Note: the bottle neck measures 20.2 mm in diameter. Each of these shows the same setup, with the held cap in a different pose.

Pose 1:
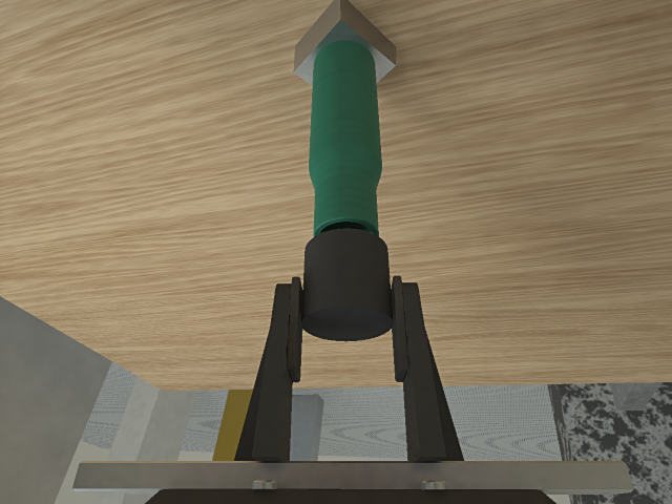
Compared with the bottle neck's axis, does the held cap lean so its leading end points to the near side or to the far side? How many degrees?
0°

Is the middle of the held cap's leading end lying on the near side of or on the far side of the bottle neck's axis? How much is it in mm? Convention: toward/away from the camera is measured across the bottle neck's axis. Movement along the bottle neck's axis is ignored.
0.0 mm
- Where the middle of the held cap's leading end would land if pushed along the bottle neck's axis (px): (346, 237)

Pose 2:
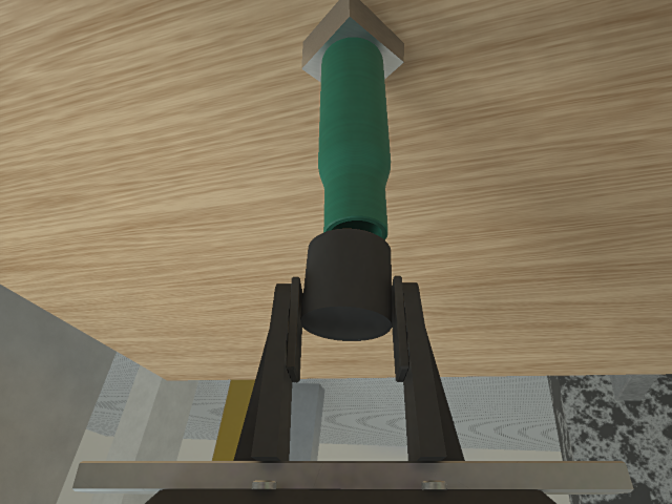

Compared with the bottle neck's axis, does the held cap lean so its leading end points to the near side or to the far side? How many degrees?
1° to the far side

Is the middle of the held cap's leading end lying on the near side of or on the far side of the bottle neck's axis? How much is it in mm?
1.8 mm to the near side
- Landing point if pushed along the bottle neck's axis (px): (349, 232)

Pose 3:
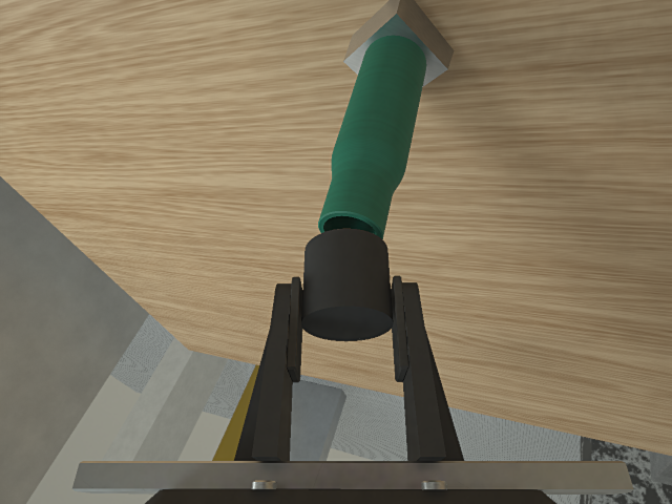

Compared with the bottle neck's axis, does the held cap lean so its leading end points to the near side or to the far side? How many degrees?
2° to the far side

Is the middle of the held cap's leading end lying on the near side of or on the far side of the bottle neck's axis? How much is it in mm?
2.7 mm to the far side
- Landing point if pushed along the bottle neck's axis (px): (349, 237)

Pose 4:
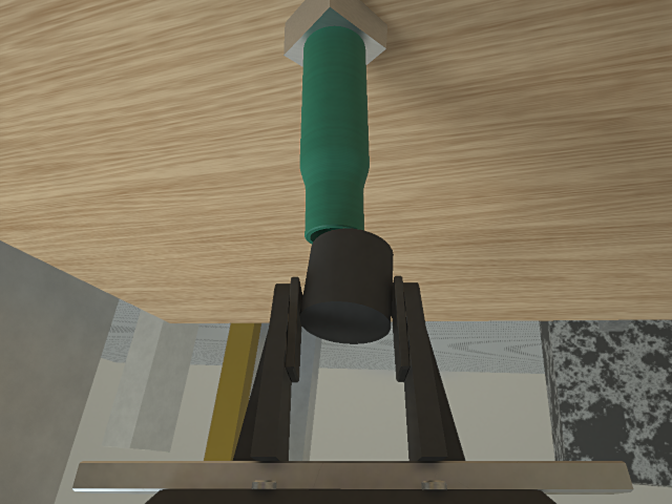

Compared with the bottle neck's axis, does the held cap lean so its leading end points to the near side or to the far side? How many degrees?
14° to the far side

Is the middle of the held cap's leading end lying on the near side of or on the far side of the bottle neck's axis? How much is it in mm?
11.6 mm to the near side
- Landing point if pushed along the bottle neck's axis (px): (351, 223)

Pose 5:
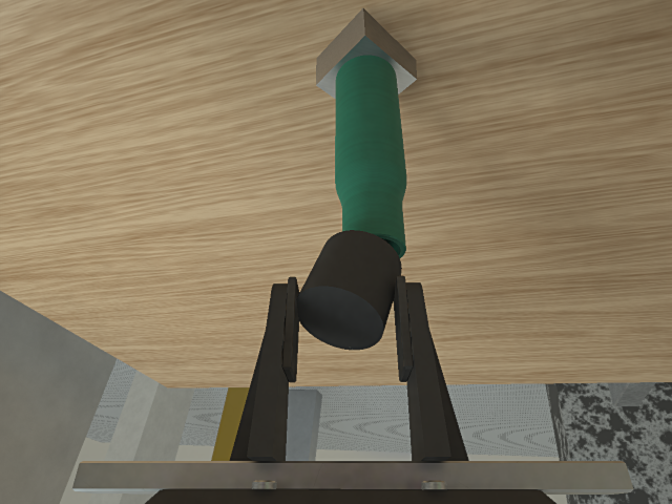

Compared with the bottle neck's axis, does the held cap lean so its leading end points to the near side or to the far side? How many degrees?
18° to the far side

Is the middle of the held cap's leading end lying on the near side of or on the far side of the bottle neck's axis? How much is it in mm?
3.0 mm to the near side
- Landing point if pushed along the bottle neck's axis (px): (361, 247)

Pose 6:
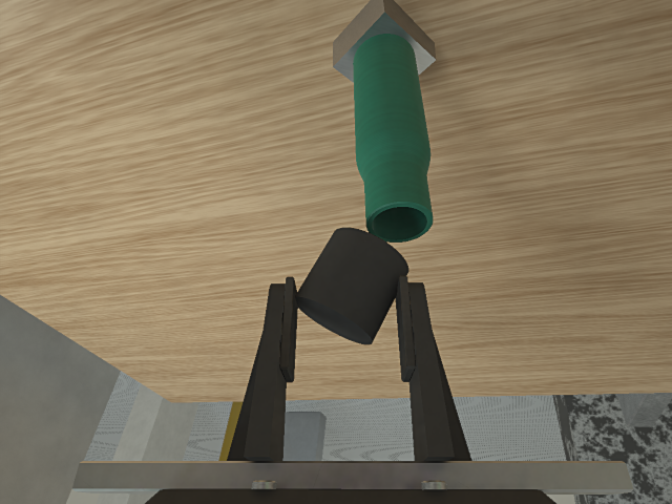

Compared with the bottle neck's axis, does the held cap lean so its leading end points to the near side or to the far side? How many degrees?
6° to the near side

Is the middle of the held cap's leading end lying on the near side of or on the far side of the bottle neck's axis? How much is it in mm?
1.7 mm to the far side
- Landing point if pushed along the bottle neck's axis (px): (369, 230)

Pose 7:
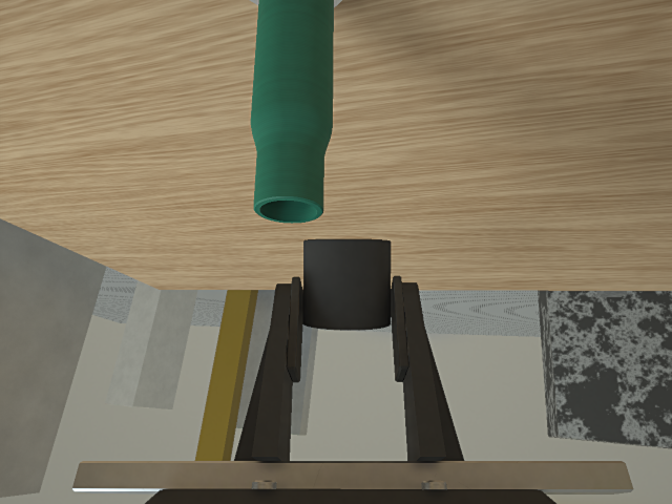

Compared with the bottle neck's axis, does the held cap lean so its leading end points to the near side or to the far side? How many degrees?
15° to the near side

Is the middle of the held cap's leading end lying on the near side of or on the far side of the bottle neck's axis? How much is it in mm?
0.9 mm to the far side
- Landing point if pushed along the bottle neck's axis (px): (347, 214)
